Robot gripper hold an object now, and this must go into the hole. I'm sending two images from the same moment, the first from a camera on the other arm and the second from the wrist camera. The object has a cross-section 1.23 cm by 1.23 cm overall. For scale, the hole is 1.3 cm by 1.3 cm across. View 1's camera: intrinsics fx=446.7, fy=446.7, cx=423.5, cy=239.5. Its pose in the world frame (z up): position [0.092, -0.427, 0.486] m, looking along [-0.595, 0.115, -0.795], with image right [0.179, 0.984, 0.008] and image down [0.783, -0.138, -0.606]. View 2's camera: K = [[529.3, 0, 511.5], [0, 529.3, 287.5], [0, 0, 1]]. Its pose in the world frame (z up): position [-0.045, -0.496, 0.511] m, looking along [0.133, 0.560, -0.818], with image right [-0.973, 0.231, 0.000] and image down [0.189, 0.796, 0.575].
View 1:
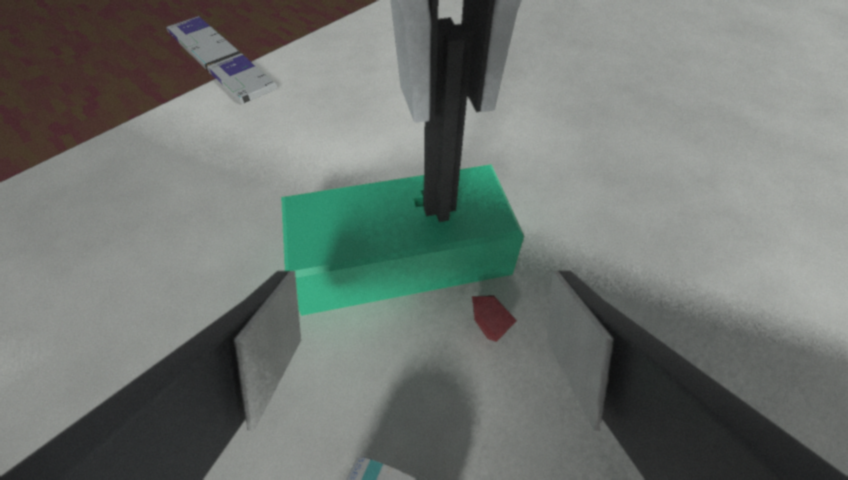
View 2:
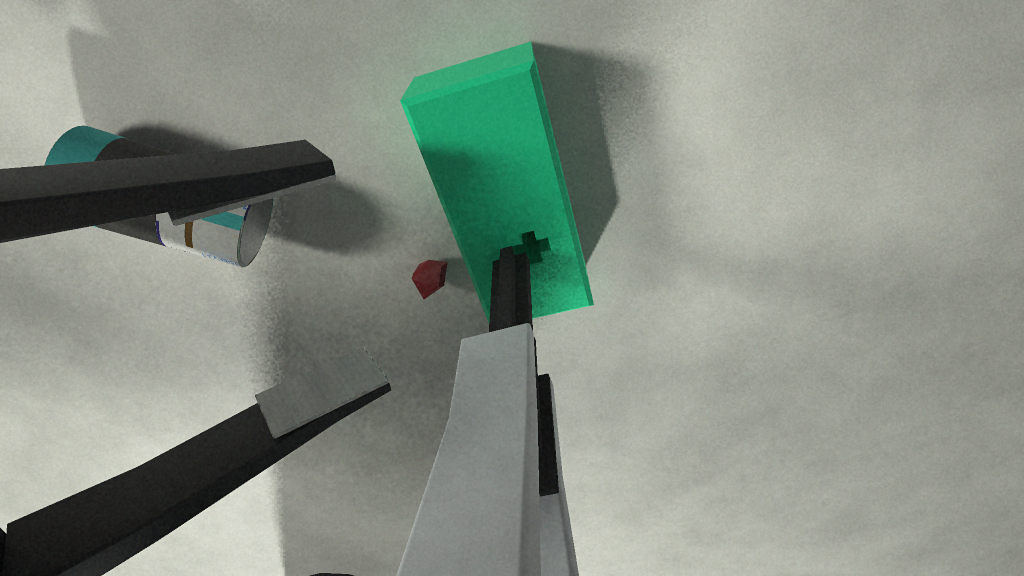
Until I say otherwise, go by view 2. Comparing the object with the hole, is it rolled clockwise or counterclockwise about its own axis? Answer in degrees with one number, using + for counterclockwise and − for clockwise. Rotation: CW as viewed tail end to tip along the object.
2

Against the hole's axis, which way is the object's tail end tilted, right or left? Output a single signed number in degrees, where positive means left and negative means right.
0

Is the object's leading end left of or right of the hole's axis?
left

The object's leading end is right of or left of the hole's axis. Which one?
left

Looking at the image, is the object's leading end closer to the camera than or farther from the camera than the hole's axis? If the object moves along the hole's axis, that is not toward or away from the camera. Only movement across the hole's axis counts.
farther

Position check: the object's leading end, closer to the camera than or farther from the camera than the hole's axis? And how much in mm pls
3.8 mm farther
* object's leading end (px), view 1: (439, 209)
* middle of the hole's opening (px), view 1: (430, 199)
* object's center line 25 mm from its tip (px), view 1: (442, 163)
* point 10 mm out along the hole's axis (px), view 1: (430, 182)
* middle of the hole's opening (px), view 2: (531, 248)
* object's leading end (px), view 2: (511, 261)
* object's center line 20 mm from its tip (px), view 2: (511, 294)
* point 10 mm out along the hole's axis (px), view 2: (532, 264)
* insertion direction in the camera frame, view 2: [0.00, -0.58, 0.82]
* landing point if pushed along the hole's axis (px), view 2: (511, 258)
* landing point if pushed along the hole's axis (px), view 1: (439, 213)
